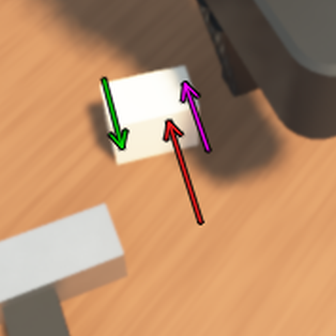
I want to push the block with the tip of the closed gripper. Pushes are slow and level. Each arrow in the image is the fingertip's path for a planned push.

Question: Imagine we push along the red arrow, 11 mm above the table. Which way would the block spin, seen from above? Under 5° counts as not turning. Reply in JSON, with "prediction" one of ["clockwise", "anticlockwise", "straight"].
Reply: {"prediction": "anticlockwise"}

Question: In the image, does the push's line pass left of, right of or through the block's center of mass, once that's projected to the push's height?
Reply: Right of it

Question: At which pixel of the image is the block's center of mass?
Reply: [150, 115]

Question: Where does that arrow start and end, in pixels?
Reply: From [200, 222] to [169, 122]
